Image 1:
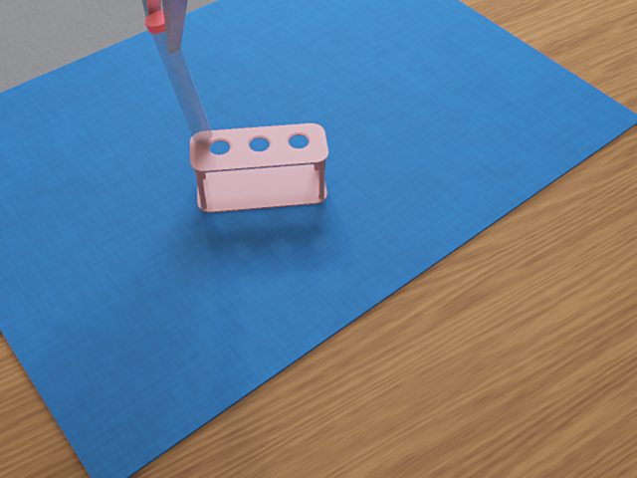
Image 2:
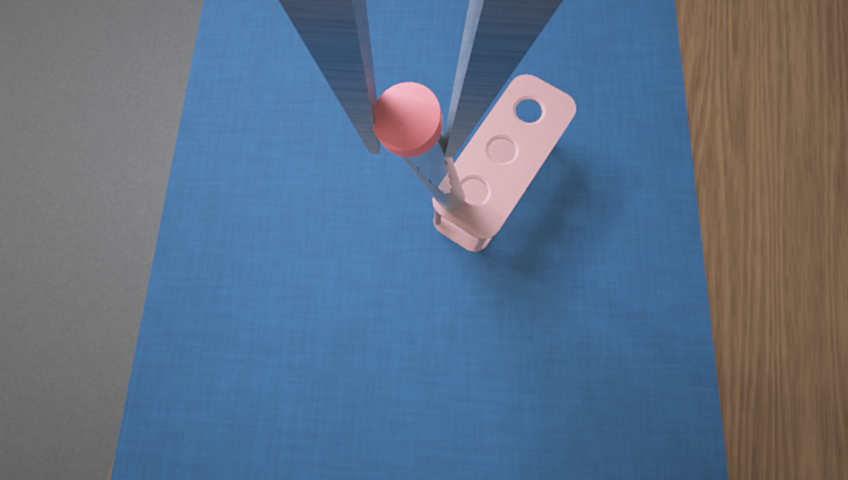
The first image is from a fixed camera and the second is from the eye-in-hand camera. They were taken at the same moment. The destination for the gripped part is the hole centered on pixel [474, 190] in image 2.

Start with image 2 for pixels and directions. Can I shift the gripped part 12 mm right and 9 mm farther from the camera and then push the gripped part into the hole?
Not yet. Swing the gripped part's top 7° right and 8° farther from the camera, pivoting on its lower end. Then make that move, and guide it straight in.
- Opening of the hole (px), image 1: (219, 146)
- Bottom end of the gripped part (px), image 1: (203, 137)
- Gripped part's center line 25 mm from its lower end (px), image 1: (194, 113)
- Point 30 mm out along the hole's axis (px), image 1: (216, 119)
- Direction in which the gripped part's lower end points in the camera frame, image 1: [0.17, 0.65, 0.74]
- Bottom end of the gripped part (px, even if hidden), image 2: (451, 198)
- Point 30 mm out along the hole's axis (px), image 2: (480, 172)
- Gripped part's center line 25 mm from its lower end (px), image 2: (446, 188)
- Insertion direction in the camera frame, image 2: [0.04, 0.19, 0.98]
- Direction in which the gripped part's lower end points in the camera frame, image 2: [0.20, 0.08, 0.98]
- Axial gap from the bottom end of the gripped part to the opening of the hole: 4 mm
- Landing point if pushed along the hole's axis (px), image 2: (451, 200)
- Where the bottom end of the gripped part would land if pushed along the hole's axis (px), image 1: (203, 141)
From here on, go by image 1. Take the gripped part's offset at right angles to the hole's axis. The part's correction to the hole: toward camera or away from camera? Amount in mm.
Toward camera, 9 mm.
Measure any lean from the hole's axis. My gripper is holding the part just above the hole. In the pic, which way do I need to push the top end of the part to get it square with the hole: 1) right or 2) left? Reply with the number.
1
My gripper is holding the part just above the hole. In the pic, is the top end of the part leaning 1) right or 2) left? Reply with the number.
2
